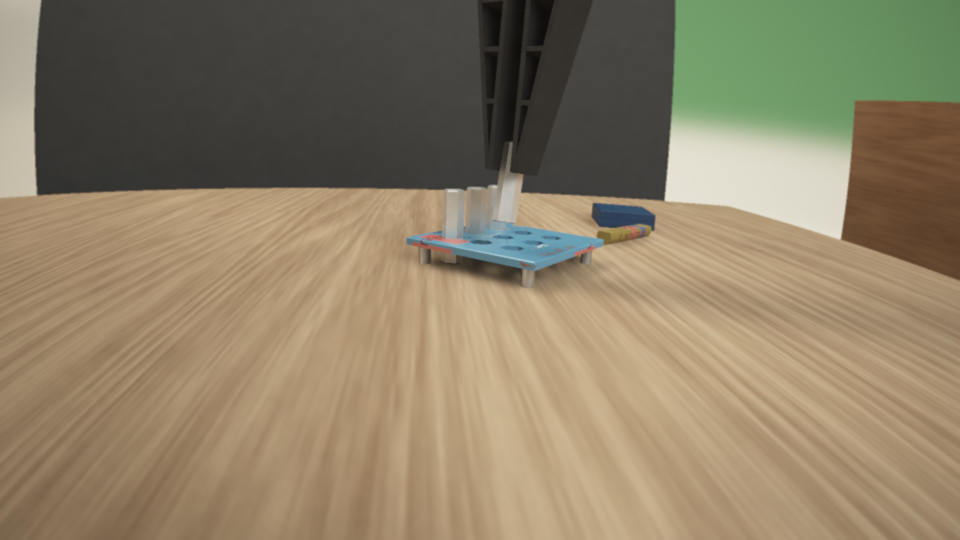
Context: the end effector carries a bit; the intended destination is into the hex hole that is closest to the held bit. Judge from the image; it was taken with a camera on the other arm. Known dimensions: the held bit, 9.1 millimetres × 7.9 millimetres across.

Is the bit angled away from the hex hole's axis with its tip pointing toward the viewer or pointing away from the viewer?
Toward
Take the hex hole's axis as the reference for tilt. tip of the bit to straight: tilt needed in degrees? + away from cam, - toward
+8°
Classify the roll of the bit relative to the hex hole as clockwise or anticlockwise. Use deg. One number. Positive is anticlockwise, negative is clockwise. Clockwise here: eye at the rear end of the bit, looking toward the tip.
0
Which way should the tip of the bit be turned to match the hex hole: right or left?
Right
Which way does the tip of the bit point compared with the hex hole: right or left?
Left
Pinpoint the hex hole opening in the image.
(512, 248)
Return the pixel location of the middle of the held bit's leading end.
(503, 222)
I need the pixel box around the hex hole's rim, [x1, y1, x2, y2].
[500, 245, 523, 250]
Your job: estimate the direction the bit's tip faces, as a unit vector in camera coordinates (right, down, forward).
[-0.16, 0.98, 0.12]
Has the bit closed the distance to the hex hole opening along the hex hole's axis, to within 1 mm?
No
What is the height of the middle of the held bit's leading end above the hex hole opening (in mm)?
10.0 mm
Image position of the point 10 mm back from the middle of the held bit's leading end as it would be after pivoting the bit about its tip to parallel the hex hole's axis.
(505, 196)
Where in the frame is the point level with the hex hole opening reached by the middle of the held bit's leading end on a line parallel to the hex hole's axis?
(502, 248)
